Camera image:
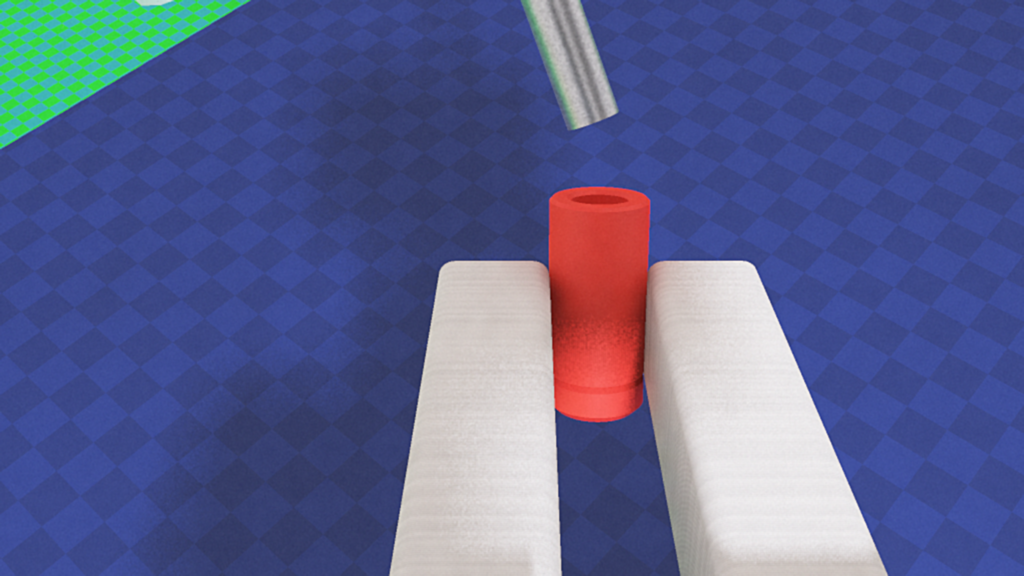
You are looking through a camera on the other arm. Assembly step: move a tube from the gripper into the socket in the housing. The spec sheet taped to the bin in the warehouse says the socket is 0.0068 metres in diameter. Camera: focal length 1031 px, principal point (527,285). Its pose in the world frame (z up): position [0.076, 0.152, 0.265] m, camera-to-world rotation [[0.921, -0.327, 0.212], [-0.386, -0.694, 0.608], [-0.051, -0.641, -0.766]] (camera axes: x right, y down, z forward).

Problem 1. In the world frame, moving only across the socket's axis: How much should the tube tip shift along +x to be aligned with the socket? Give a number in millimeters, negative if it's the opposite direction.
0
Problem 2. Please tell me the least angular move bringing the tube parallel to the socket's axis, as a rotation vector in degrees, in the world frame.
[11, 14, -11]
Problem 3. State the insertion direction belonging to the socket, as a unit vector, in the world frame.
[-0.25, -0.48, -0.84]
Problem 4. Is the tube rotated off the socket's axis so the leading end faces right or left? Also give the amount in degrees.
right, 21 degrees
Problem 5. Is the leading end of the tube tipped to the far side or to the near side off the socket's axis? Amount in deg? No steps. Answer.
near side, 3 degrees
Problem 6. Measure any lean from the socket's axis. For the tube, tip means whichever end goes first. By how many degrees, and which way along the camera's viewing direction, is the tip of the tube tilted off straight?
3° toward the camera
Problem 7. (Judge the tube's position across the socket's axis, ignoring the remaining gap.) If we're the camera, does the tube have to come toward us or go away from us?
toward us
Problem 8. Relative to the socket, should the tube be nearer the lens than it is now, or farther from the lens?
Nearer
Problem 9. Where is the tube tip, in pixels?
(593,120)
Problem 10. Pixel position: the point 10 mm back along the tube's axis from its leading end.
(564,38)
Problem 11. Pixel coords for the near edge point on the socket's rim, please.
(599,203)
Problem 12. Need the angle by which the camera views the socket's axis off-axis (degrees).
77 degrees
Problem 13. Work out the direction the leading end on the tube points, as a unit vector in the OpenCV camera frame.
[0.35, 0.91, 0.21]
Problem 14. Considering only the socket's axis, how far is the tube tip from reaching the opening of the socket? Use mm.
8 mm
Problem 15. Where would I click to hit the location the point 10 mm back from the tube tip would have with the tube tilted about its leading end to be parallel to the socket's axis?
(595,32)
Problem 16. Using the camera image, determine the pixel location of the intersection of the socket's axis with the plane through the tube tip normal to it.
(601,125)
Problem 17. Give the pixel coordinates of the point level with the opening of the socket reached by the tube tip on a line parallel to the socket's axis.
(592,190)
